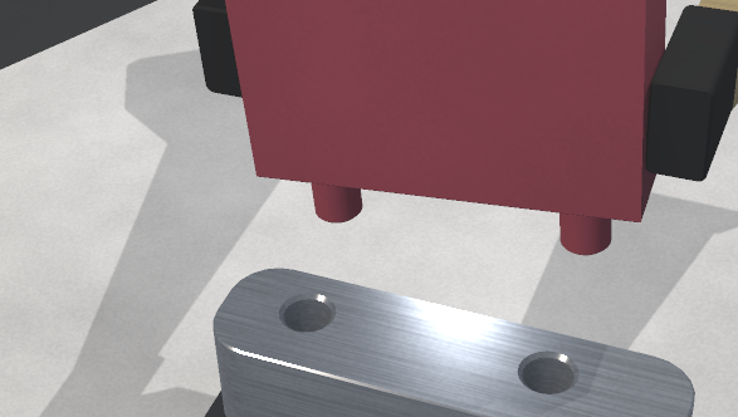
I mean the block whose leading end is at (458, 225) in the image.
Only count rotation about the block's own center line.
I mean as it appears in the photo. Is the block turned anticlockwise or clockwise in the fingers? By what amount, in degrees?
3° anticlockwise
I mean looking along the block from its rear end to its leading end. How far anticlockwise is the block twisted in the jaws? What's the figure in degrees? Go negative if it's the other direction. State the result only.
3
